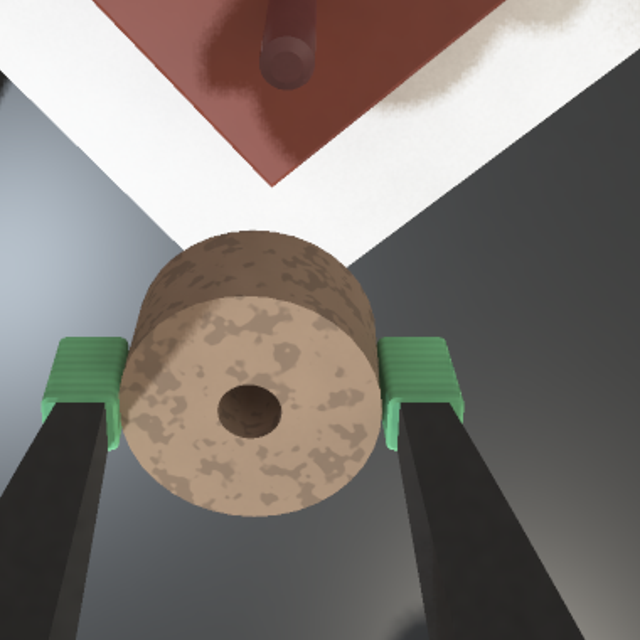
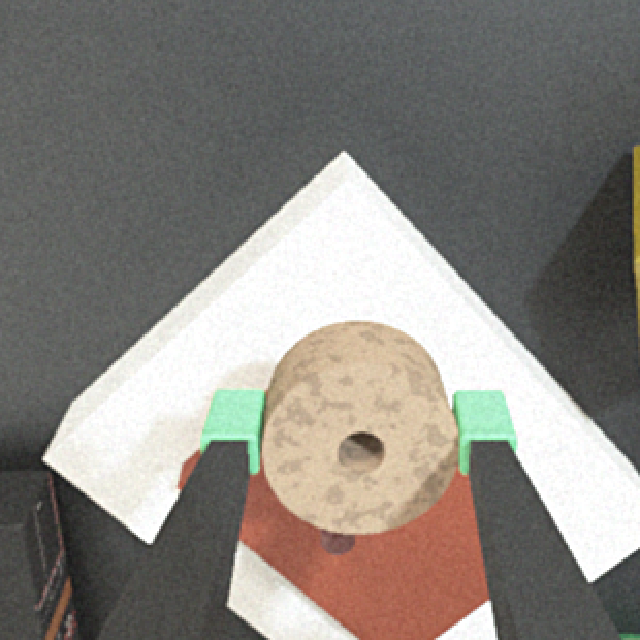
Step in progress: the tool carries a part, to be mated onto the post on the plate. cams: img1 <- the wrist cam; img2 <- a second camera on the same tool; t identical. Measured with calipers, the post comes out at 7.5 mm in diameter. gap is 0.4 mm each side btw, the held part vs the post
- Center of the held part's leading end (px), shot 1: [256, 336]
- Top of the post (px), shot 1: [286, 67]
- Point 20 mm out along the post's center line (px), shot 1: [281, 121]
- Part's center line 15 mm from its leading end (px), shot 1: [251, 393]
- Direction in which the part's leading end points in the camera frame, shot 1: [0.05, -0.47, 0.88]
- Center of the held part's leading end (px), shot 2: [356, 400]
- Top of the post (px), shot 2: [338, 545]
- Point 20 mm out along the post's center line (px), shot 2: [341, 606]
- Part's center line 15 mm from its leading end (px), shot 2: [360, 440]
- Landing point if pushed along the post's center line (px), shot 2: [354, 386]
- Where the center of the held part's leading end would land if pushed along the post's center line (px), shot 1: [258, 314]
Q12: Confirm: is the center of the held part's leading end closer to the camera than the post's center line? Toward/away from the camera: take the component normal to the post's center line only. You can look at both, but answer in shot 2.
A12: Yes
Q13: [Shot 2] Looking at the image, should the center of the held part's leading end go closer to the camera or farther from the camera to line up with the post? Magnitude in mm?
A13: Farther, 38 mm
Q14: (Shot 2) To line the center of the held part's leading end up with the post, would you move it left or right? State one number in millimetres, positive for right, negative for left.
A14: -6
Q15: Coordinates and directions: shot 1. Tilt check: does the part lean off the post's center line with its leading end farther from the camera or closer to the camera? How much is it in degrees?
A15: Farther, 1°
